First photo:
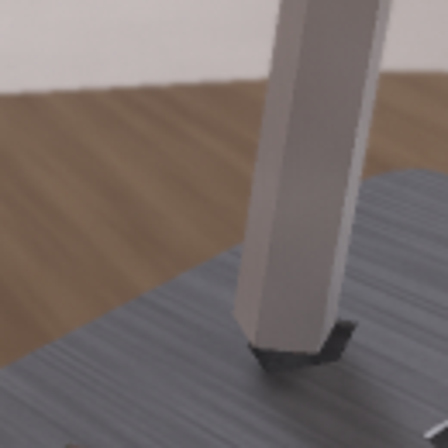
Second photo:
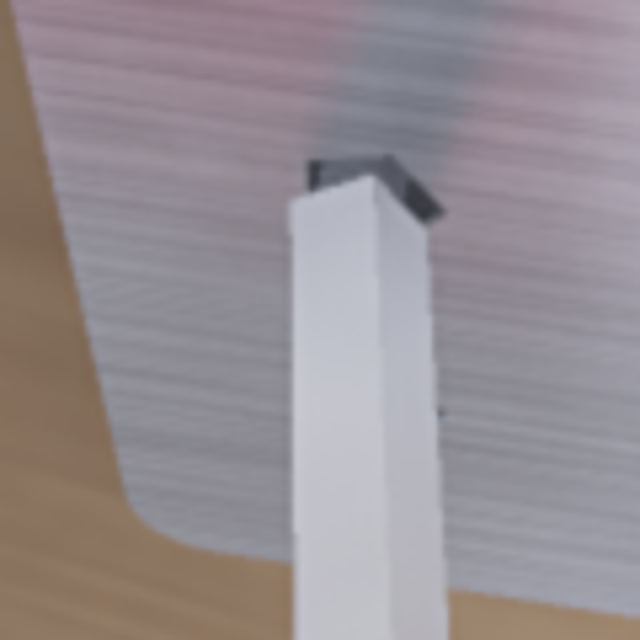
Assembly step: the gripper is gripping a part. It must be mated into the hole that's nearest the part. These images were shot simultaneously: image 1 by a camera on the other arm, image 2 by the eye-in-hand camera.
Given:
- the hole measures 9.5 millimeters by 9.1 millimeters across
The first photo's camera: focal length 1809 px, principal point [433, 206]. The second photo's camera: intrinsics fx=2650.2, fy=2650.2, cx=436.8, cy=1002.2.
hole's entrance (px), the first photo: [302, 342]
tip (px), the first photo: [283, 330]
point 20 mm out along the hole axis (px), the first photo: [253, 141]
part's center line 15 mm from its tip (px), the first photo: [309, 179]
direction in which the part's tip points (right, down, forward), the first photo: [-0.18, 0.89, 0.42]
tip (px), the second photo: [353, 230]
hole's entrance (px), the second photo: [367, 201]
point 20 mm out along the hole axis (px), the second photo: [308, 464]
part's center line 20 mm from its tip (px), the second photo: [359, 439]
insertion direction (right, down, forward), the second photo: [0.18, -0.93, 0.33]
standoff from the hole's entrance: 1.6 mm
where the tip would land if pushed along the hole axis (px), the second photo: [357, 210]
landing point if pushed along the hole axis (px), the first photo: [287, 346]
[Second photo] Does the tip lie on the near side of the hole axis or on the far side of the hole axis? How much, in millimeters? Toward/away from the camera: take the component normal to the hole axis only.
far side, 1.3 mm
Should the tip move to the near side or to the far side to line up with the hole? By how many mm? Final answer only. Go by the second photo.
near side, 1.3 mm
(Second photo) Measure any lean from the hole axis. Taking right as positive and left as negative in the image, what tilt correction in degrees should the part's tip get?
9°
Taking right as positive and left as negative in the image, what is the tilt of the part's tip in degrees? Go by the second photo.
-9°
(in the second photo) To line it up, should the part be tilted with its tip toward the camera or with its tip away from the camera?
Tilt it 18° with its tip toward the camera.
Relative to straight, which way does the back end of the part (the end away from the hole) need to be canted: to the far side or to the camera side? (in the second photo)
Far side
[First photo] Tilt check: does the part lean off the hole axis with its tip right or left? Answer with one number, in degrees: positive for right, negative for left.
-20
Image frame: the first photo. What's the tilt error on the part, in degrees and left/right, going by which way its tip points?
20° left
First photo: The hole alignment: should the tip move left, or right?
right
